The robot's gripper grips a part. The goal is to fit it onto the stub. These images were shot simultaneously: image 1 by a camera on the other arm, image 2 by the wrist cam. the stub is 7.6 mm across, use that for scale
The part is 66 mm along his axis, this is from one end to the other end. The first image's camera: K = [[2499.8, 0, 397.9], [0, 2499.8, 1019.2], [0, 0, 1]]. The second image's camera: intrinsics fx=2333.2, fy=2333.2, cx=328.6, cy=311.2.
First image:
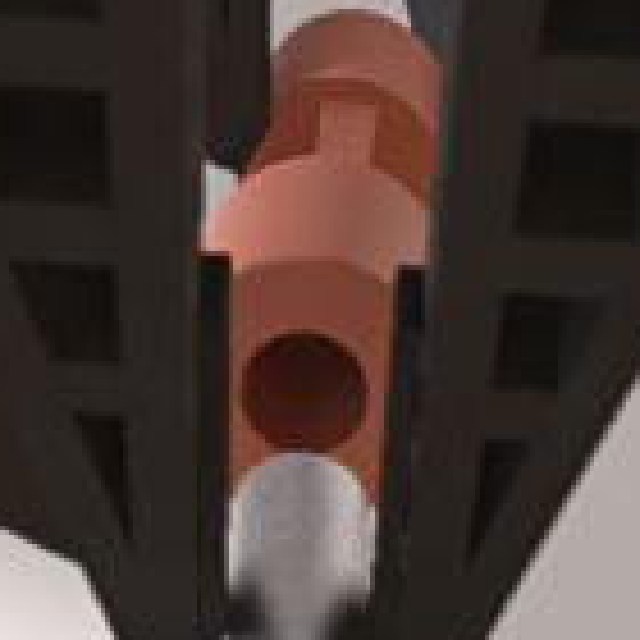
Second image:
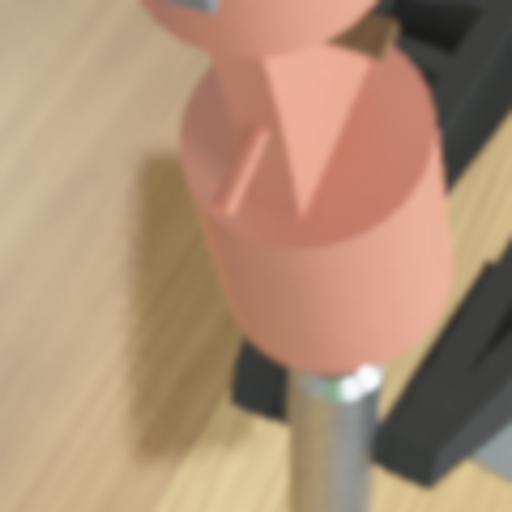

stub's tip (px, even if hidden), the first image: (300, 501)
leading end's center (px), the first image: (304, 394)
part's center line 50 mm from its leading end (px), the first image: (343, 163)
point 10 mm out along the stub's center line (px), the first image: (302, 413)
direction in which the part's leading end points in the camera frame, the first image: [-0.03, 0.56, -0.82]
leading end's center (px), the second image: (337, 269)
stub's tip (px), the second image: (335, 351)
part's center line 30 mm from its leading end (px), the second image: (290, 64)
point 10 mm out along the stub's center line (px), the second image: (337, 285)
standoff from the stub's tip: 12.2 mm
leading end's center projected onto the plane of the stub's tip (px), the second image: (335, 351)
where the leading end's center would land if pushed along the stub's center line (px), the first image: (301, 500)
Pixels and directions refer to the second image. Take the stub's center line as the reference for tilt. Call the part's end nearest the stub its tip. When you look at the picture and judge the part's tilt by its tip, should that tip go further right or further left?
The tip should go further left.
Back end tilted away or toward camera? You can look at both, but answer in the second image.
toward
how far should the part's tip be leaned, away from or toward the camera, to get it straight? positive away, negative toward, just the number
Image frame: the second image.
-6°
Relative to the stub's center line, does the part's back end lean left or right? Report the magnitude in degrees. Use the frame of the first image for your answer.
right, 3 degrees
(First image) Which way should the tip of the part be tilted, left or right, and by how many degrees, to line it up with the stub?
Right, 3 degrees
